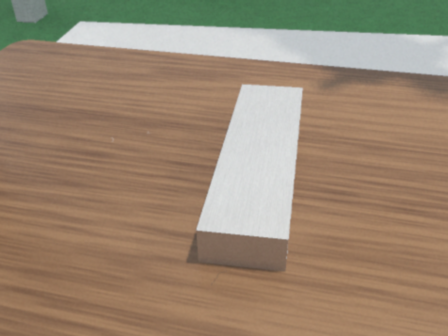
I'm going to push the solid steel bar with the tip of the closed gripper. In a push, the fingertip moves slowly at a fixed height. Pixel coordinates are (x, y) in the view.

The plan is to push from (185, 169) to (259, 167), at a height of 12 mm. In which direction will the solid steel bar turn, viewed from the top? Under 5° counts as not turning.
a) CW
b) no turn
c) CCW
c
